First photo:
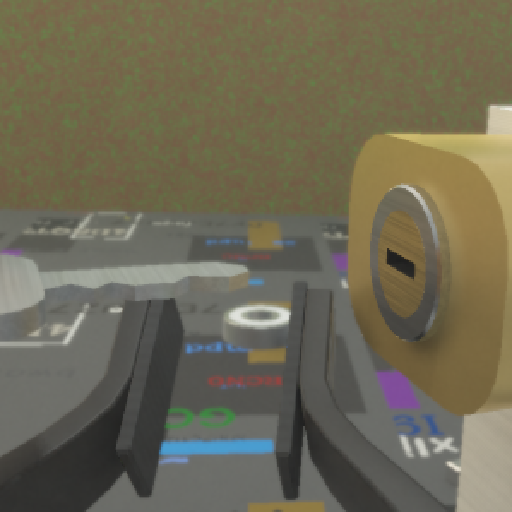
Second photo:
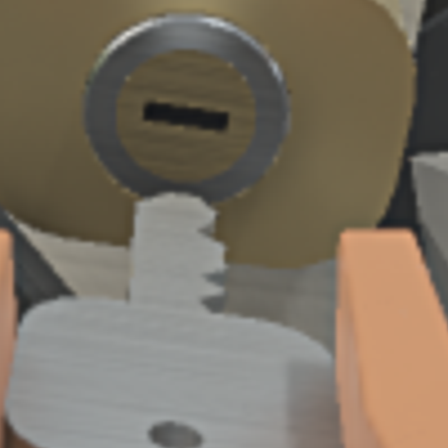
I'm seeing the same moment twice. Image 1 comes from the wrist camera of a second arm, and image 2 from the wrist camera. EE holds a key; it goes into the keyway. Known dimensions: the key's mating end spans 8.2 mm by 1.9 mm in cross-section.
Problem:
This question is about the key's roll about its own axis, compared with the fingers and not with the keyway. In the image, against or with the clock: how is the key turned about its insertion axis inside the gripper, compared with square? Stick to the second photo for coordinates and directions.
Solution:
with the clock
